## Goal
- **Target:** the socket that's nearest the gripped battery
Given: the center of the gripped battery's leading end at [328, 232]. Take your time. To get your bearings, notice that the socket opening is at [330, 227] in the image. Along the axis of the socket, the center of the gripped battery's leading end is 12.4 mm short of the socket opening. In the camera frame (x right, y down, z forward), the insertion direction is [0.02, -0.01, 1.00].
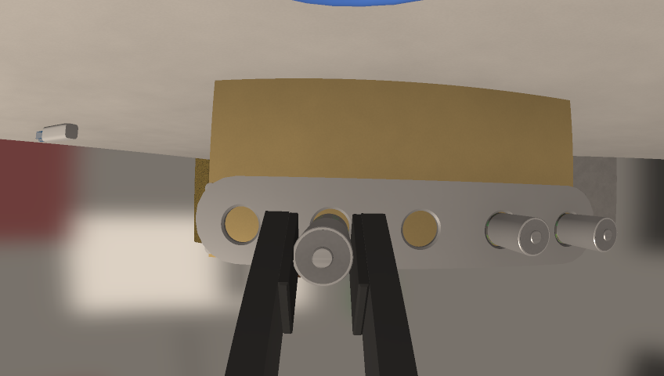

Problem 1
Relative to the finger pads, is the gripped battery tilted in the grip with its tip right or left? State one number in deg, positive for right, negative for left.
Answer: 2
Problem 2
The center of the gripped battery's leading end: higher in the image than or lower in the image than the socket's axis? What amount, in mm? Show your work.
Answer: Tip at [328, 232], socket at [330, 227]
Gap along the axis ≈ 12.4 mm
Pushed straight in, it lands at [329, 229]
Its miss has a component of 1.5 px down in the image
Scale that way ≈ 2.47 px/mm
Offset = 1.5 / 2.47 = 0.6 mm
Final answer: 0.6 mm lower
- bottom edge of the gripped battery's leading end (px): [328, 251]
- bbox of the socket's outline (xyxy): [311, 209, 349, 246]
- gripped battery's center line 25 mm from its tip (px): [326, 242]
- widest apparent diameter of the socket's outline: 38 px
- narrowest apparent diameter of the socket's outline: 37 px
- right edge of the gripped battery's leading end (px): [348, 232]
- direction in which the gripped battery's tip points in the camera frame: [0.03, -0.01, 1.00]
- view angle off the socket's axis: 6°
